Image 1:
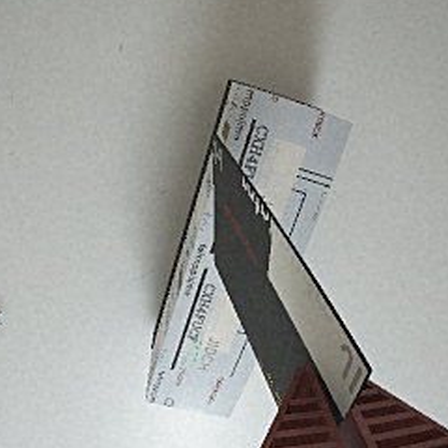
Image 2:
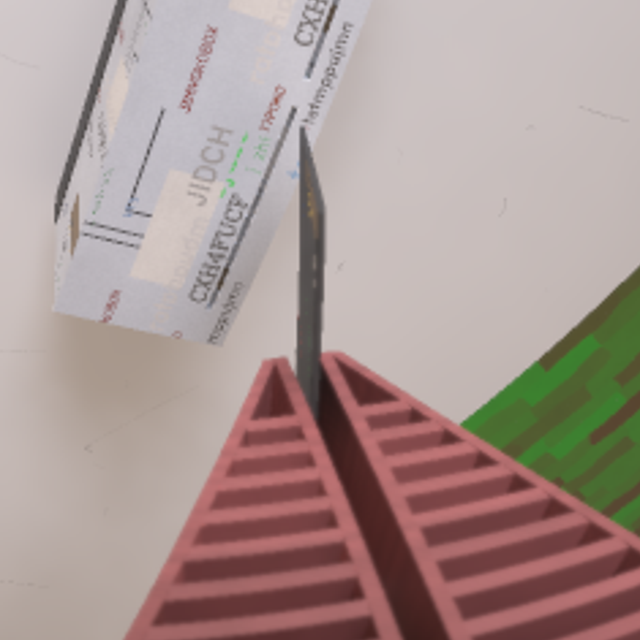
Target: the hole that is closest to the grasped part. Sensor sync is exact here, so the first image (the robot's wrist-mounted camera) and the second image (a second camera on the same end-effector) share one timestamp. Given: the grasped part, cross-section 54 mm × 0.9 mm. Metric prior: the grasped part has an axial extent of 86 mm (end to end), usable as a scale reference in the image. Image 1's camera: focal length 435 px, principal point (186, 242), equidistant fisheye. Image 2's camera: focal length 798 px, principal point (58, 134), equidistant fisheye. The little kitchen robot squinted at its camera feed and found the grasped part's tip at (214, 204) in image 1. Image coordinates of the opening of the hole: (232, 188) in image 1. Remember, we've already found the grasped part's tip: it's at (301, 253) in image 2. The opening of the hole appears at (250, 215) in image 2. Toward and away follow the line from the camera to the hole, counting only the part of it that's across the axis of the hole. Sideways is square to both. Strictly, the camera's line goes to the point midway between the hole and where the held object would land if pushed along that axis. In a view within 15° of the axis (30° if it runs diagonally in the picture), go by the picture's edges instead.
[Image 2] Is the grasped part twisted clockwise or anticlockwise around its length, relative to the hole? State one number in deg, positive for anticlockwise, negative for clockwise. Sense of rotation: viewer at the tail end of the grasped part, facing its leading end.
20
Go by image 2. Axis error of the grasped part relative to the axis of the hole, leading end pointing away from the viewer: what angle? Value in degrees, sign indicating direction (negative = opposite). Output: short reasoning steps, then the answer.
If it were straight, the grasped part would be seen about 36° from end-on
It's seen about 15° from end-on
Its tail end leans 36 - 15 = 21° toward the viewer, so its leading end points away from the viewer
Answer: 21
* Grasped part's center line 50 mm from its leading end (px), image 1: (273, 315)
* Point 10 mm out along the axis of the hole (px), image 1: (234, 196)
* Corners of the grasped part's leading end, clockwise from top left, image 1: (212, 136), (215, 135), (216, 260), (214, 260)
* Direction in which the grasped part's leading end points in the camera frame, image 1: [-0.25, -0.63, 0.74]
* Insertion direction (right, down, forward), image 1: [0.01, -0.40, 0.92]
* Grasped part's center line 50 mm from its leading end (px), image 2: (306, 337)
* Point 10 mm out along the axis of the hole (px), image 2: (259, 237)
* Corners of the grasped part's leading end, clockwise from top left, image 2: (300, 132), (304, 132), (299, 366), (295, 366)
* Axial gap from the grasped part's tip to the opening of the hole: 17.6 mm
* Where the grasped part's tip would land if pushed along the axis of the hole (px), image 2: (282, 213)
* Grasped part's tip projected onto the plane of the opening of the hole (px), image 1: (212, 189)
